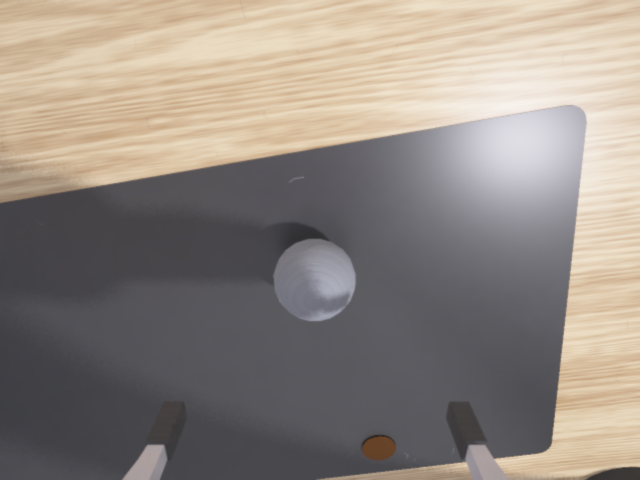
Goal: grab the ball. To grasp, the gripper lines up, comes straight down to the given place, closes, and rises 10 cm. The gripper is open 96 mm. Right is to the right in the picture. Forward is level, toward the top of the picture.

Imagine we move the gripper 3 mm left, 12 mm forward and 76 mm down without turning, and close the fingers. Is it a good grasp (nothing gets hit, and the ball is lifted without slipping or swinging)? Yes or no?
Yes

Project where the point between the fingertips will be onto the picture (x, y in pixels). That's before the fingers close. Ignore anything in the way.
(310, 278)

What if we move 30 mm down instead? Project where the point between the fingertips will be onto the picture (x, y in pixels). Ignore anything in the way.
(317, 354)

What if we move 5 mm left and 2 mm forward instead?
(302, 406)
